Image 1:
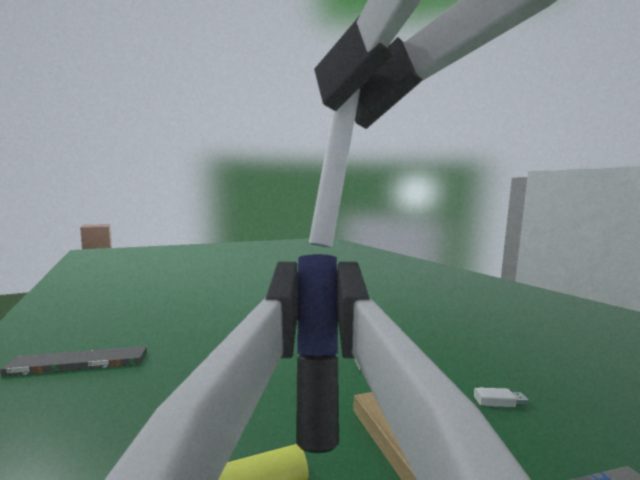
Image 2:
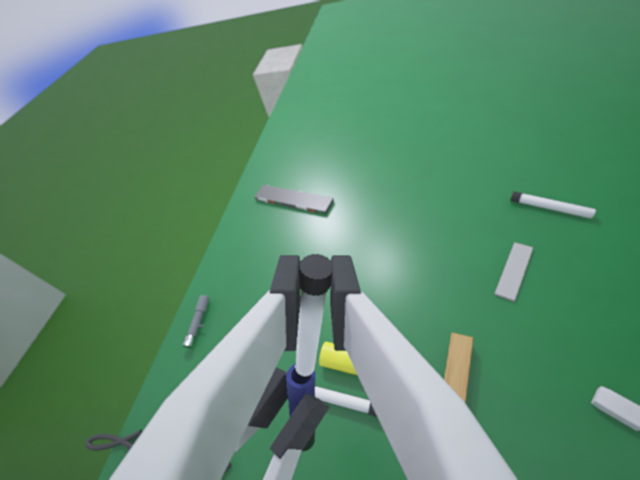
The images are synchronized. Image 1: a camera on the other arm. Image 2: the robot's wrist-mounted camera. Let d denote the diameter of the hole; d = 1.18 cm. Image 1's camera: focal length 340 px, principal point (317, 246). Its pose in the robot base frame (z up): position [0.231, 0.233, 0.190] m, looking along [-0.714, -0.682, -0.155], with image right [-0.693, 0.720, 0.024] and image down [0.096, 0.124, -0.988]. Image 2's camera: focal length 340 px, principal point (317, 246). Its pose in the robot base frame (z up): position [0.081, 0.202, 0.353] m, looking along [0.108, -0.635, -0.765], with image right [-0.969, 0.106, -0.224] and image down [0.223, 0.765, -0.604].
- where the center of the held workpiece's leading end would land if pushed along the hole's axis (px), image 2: (305, 374)

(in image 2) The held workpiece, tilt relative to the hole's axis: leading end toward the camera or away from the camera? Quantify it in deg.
away, 11 degrees

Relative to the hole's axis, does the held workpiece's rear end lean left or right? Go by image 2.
right
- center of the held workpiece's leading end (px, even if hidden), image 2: (304, 367)
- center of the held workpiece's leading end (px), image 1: (320, 245)
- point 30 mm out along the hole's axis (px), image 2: (299, 339)
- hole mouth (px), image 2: (301, 375)
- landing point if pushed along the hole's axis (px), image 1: (320, 258)
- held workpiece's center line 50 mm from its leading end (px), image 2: (310, 317)
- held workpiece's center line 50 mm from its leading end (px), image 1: (339, 138)

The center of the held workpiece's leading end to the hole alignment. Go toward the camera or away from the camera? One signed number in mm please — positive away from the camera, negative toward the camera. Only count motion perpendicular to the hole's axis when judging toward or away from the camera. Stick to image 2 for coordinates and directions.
-0.5
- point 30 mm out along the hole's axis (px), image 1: (317, 192)
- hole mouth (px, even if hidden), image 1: (317, 258)
